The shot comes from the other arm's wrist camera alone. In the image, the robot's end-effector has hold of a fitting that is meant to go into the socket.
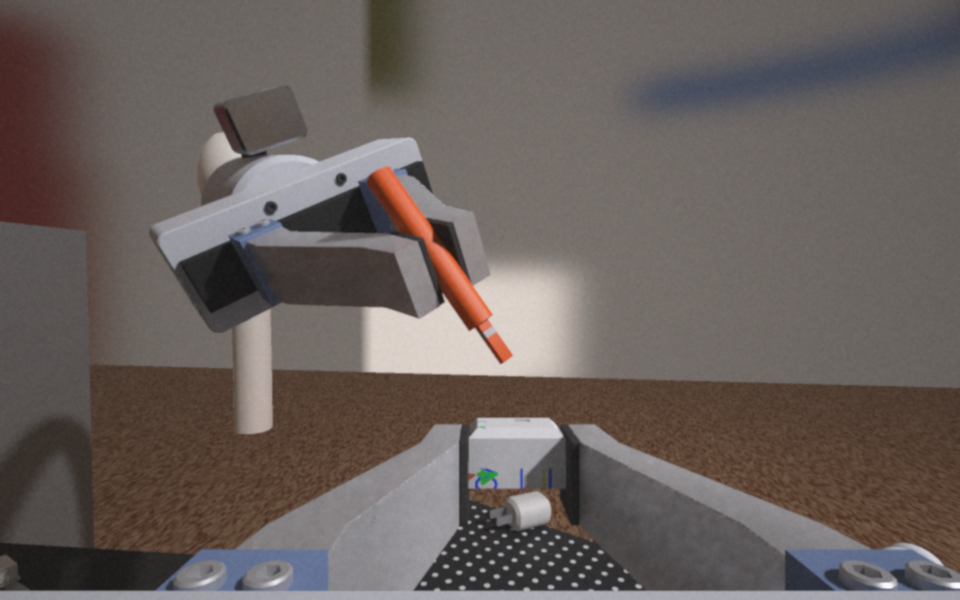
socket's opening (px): [522, 420]
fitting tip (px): [506, 360]
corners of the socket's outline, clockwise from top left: [514, 419], [528, 419], [530, 421], [515, 421]
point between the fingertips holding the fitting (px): [446, 264]
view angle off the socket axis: 78.0°
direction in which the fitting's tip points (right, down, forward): [0.57, 0.82, -0.07]
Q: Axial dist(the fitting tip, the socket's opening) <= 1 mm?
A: no
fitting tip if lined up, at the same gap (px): [521, 360]
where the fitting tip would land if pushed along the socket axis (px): [507, 420]
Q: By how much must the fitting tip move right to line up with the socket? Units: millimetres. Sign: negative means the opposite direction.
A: 4.5
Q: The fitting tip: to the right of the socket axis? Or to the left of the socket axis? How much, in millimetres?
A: left, 4.5 mm
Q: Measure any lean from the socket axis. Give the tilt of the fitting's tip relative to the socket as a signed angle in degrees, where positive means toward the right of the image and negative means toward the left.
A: +35.0°
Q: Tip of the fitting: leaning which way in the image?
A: Right
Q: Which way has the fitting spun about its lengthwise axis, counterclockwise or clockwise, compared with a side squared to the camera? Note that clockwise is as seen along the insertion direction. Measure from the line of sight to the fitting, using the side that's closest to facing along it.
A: counterclockwise
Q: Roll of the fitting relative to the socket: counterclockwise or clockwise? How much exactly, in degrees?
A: Can't tell exactly from this view: probably between 5.0° counterclockwise and 41.0° counterclockwise. I'd look again from closer, or from another side.
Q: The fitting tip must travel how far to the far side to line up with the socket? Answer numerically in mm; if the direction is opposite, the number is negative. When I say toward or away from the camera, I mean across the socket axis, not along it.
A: 0.0
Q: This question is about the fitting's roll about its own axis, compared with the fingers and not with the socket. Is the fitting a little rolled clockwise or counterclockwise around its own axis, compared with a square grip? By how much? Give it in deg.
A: Hard to tell from this view: somewhere between 18.0° clockwise and 18.0° counterclockwise. I'd look again from closer, or from another side.
